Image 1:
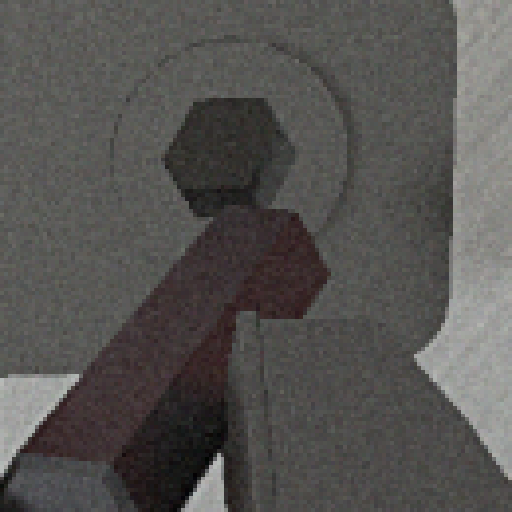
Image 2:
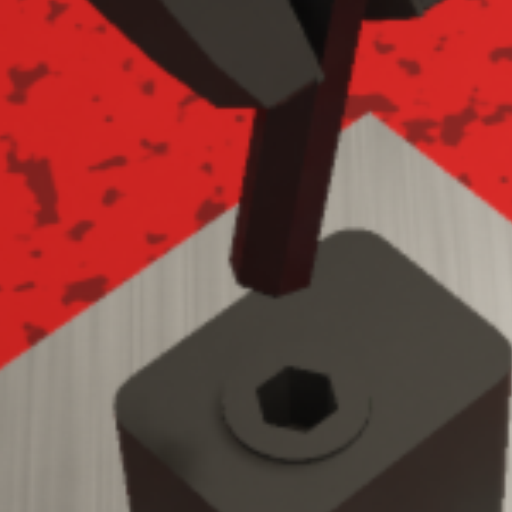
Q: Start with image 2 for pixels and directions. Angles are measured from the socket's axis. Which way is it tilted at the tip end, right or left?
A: left
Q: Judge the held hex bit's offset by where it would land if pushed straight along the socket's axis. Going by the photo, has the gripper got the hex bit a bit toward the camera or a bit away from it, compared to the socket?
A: A bit away from the camera, 3.0 mm.
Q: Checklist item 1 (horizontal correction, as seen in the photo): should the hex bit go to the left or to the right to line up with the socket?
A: Right
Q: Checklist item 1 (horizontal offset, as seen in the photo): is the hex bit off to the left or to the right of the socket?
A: Left
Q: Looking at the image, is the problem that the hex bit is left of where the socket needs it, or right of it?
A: It's left of it.
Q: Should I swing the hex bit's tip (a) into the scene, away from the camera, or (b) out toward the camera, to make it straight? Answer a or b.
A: a
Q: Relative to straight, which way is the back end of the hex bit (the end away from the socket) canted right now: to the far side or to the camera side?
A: Far side
